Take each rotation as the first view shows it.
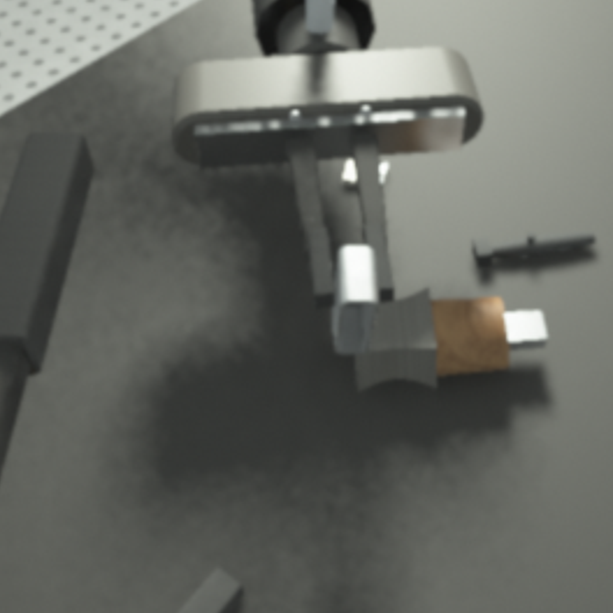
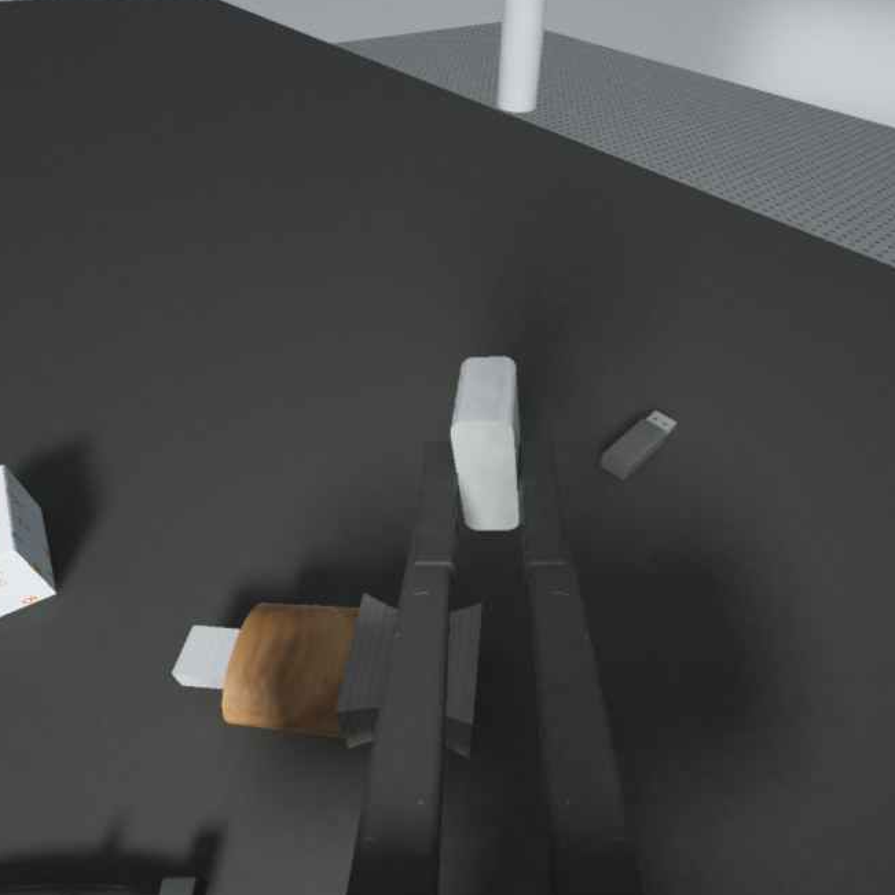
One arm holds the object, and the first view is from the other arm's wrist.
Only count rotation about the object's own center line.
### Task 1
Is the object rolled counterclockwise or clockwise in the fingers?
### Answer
clockwise
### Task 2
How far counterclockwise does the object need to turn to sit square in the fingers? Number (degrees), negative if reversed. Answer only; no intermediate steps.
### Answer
5
